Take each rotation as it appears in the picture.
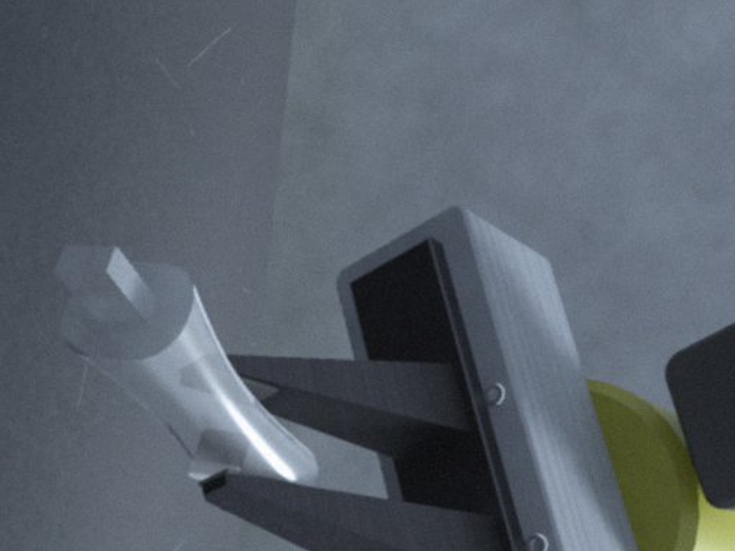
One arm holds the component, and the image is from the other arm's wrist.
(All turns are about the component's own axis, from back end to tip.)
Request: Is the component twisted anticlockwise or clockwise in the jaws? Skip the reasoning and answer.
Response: Clockwise
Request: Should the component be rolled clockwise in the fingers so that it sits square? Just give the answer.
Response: No
